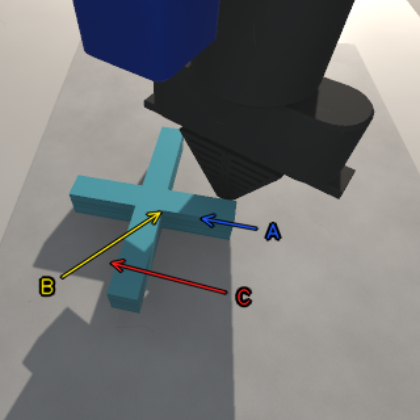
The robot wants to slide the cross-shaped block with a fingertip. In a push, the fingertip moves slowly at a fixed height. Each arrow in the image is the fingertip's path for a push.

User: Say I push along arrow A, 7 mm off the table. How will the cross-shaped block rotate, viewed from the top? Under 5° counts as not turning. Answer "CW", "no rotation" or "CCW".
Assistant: no rotation
